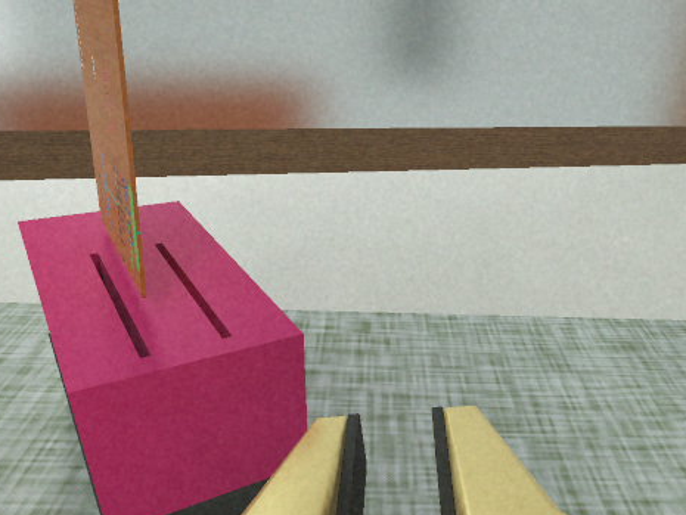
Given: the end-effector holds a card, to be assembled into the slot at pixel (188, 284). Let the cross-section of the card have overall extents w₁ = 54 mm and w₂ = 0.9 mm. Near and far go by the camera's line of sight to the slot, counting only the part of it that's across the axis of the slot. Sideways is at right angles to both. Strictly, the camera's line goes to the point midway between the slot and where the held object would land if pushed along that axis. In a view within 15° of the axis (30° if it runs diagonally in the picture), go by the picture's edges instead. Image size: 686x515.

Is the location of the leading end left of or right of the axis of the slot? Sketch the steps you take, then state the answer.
Leading end at (121, 254), slot at (188, 284)
Gap along the axis ≈ 2.5 mm
Pushed straight in, it lands at (123, 263)
Its miss has a component of 60.6 px left
Scale that way ≈ 4.45 px/mm
Offset = 60.6 / 4.45 = 13.6 mm
Answer: Left
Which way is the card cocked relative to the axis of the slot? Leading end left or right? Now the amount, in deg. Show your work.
Leading end at (121, 254)
50 mm back along its center line: (94, 23)
If it were straight, that would be at (73, 22)
The difference has a component of 20.7 px right
At about 5.42 px/mm, that's 20.7 / 5.42 = 3.8 mm
Its back end leans asin(3.8 / 50) = 4° that way, so its leading end points left
Answer: Left, 4°
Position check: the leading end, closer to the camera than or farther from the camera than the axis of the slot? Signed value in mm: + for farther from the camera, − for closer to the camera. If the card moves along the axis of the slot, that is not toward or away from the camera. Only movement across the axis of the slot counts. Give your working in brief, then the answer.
Leading end at (121, 254), slot at (188, 284)
Gap along the axis ≈ 2.5 mm
Pushed straight in, it lands at (123, 263)
Its miss has a component of 27.5 px farther from the camera
Scale that way ≈ 1.71 px/mm
Offset = 27.5 / 1.71 = 16.1 mm
Answer: 16.1
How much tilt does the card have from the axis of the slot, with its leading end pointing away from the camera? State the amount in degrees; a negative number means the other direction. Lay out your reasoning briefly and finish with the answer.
If it were straight, the card would be seen about 68° from end-on
It's seen about 70° from end-on
Its back end leans 70 - 68 = 2° farther from the camera, so its leading end points closer to the camera
Answer: -2
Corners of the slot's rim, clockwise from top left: (154, 244), (162, 243), (231, 335), (221, 337)
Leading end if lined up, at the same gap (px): (186, 274)
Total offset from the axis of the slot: 21.0 mm
